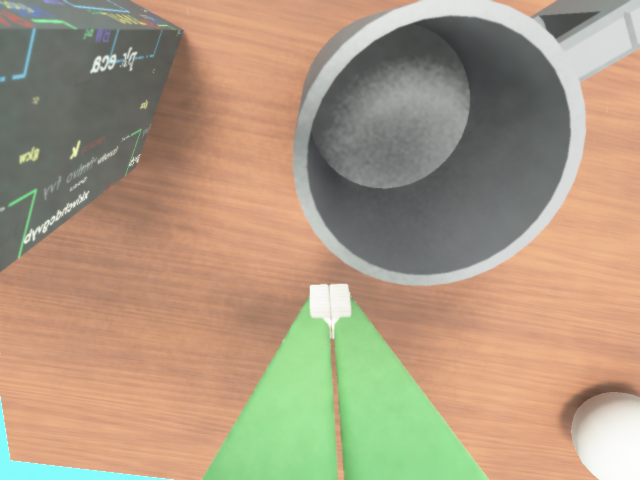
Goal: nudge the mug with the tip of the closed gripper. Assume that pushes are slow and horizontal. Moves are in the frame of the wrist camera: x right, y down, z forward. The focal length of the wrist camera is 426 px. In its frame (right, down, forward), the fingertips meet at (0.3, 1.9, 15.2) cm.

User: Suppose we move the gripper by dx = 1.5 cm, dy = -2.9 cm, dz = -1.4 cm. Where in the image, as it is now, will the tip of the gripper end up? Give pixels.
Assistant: (376, 208)

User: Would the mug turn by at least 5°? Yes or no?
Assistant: No

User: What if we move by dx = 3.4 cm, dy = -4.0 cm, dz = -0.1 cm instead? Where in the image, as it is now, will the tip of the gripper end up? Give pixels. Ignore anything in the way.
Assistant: (425, 180)

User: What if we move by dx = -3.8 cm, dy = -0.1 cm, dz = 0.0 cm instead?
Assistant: (221, 290)

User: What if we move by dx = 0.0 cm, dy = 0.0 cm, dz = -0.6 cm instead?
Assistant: (329, 295)

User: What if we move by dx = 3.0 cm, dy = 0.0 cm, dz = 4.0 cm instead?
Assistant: (394, 281)
